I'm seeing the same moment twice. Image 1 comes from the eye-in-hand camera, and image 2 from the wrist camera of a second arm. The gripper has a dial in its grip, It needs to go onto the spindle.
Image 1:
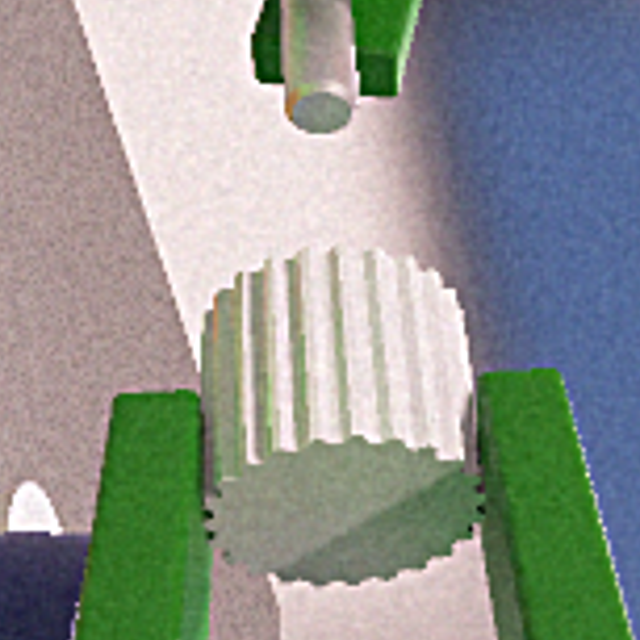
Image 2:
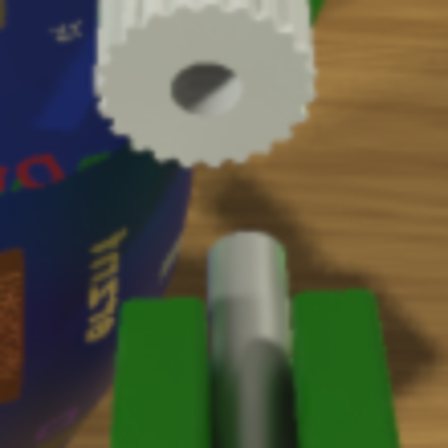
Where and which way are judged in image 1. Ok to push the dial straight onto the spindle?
Not yet. Shift the dial 4.1 mm towards the camera. Then push it straight on.
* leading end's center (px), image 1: [332, 329]
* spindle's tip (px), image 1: [322, 113]
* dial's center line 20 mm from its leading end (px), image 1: [344, 493]
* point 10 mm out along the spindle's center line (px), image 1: [325, 176]
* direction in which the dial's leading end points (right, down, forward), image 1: [-0.09, -0.75, 0.66]
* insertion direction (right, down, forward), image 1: [-0.08, -0.75, 0.66]
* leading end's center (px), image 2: [206, 89]
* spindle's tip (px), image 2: [246, 252]
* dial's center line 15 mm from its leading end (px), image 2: [204, 13]
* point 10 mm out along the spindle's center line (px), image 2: [243, 190]
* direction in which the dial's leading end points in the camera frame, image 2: [0.05, 0.70, -0.72]
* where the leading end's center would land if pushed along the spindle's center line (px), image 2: [209, 255]
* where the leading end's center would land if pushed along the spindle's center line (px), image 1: [322, 138]
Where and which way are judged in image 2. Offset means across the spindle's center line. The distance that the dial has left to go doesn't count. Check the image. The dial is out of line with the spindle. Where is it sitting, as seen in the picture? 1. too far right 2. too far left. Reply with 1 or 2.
2
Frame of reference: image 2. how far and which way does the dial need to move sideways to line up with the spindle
4.1 mm right
